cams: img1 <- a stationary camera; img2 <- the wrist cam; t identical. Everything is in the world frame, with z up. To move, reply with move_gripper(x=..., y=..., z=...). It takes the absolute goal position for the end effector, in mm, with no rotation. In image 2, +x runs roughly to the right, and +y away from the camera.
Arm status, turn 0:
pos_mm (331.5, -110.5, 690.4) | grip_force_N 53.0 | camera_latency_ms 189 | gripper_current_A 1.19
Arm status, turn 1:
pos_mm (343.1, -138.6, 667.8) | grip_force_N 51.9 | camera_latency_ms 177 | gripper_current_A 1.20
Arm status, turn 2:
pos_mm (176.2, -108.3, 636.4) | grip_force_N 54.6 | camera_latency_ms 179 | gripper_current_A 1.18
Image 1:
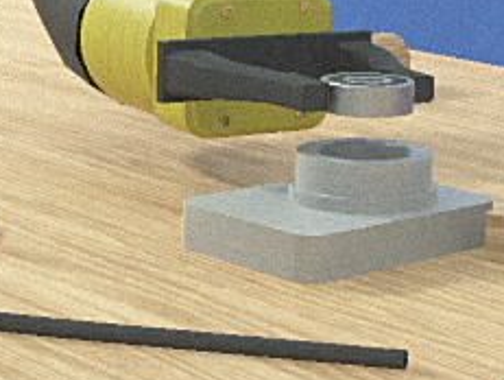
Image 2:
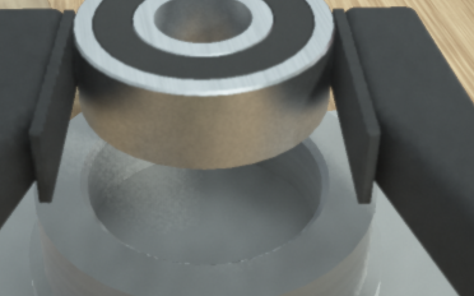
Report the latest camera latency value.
179 ms
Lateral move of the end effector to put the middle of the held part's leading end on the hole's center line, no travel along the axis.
move_gripper(x=176.2, y=-108.2, z=636.4)
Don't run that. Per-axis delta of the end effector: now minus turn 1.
(-166.9, 30.3, -31.4)
